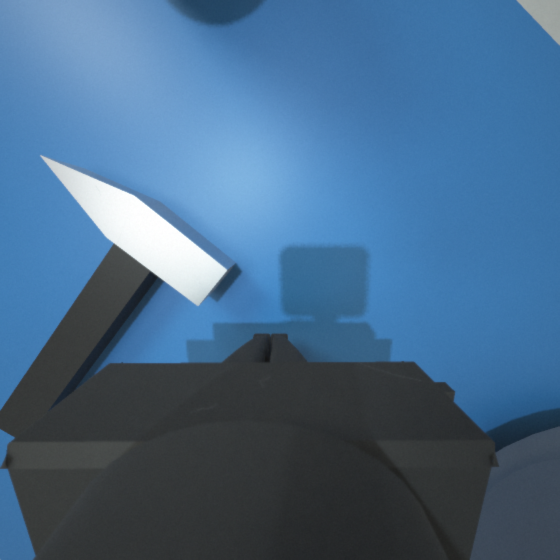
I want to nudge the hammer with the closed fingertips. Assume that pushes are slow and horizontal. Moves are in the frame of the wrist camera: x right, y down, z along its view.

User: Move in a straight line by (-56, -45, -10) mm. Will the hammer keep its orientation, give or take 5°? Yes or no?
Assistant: Yes

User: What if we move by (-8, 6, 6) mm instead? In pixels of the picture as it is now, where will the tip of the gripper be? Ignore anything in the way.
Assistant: (258, 347)

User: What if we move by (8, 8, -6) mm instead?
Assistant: (284, 357)
